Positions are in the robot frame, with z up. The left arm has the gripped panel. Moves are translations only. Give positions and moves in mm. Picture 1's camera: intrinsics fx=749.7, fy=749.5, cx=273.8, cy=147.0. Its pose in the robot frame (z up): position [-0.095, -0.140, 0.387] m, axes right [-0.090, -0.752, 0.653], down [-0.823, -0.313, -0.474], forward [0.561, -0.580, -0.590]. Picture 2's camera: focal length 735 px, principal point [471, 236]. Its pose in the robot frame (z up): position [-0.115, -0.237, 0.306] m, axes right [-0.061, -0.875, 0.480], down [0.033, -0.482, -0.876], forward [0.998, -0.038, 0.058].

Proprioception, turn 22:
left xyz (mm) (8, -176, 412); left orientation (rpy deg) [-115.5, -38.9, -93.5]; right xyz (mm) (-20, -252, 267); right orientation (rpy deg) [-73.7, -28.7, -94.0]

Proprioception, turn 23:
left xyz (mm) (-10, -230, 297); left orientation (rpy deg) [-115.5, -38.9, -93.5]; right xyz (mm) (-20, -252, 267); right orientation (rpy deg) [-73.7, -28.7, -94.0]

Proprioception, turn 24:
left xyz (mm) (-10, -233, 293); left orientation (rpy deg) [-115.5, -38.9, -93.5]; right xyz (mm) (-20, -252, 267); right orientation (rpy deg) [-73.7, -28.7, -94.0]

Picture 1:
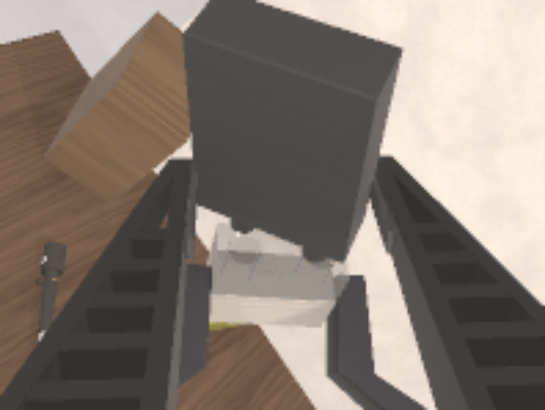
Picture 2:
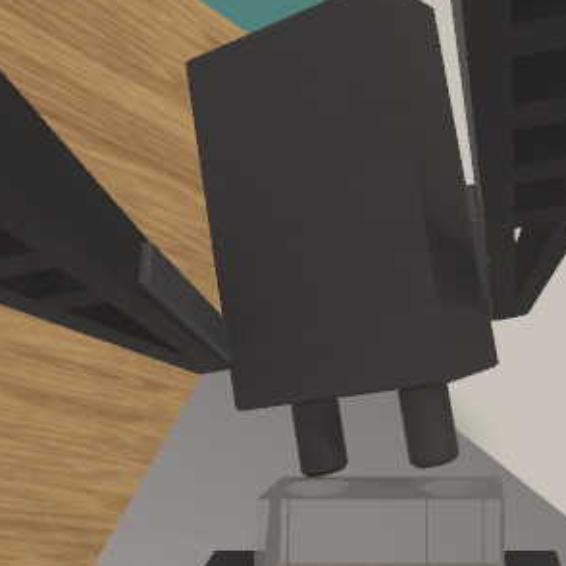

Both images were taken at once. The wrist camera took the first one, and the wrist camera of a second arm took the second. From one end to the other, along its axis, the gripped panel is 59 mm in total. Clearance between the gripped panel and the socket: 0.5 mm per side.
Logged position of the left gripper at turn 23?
(-10, -230, 297)
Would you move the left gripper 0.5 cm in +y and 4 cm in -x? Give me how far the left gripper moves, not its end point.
(-40, 5, 0)
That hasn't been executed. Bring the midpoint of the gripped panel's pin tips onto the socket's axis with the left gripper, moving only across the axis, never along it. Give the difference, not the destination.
(-2, -1, 1)
